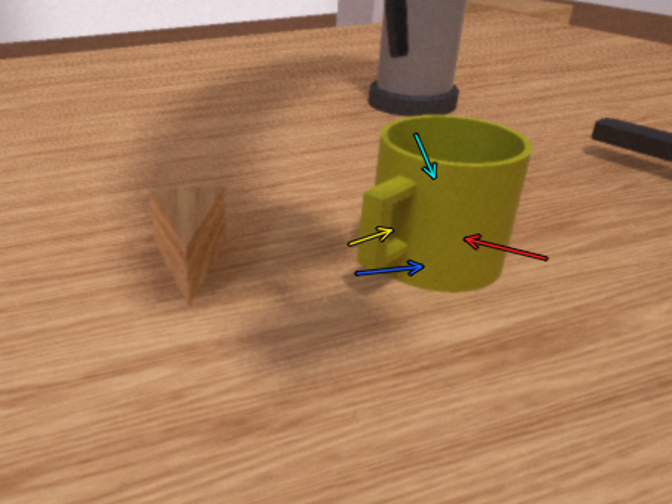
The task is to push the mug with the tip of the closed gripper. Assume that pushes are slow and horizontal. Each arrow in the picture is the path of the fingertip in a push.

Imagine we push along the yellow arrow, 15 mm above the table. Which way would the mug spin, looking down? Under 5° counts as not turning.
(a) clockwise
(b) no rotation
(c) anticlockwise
a
